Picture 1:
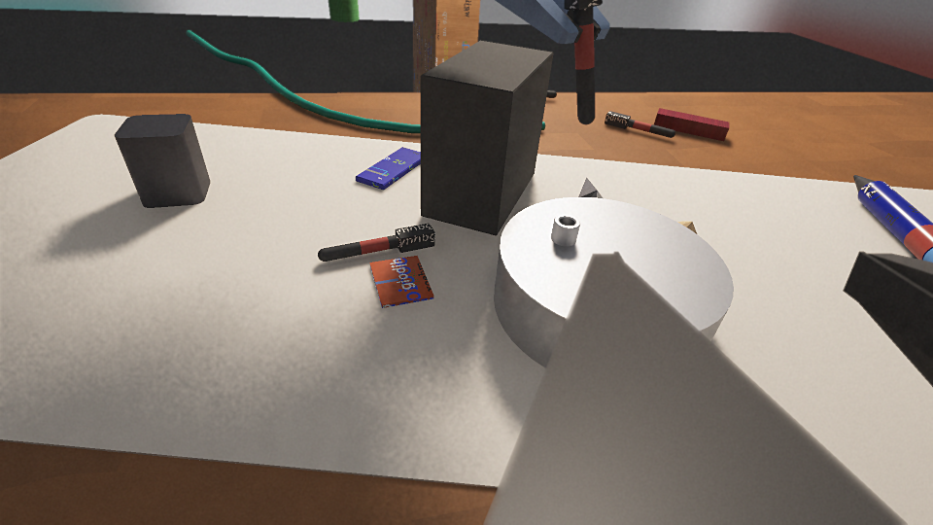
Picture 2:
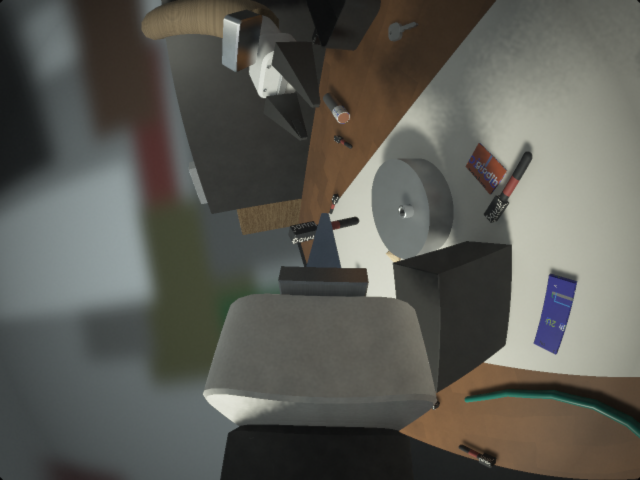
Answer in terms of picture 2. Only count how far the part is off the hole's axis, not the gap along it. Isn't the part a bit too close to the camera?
Yes
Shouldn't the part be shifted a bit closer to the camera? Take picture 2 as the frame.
No
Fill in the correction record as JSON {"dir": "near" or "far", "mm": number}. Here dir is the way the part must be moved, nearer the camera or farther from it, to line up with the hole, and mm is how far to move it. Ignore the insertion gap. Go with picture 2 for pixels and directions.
{"dir": "far", "mm": 1}
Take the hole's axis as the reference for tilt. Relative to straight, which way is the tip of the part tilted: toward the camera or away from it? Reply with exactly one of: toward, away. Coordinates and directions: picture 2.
away
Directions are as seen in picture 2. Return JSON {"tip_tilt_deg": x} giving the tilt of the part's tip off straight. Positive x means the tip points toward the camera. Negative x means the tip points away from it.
{"tip_tilt_deg": -13.9}
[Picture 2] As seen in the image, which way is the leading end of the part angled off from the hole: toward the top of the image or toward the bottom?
top
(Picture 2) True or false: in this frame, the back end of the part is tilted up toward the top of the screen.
False
